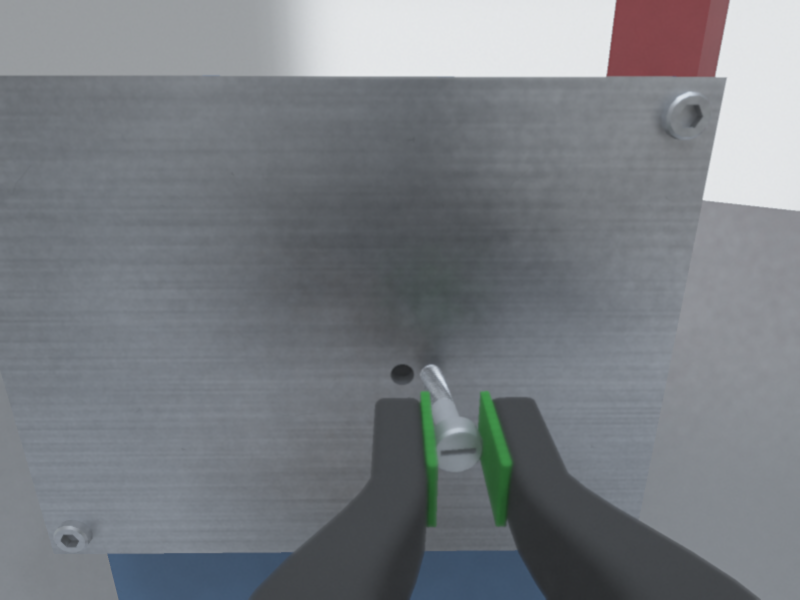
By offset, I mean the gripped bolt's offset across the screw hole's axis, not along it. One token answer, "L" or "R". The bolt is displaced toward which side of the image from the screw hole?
R

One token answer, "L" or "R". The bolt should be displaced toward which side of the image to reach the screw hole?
L

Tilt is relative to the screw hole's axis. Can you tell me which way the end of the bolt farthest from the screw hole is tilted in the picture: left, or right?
Right

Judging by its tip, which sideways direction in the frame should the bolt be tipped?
Right
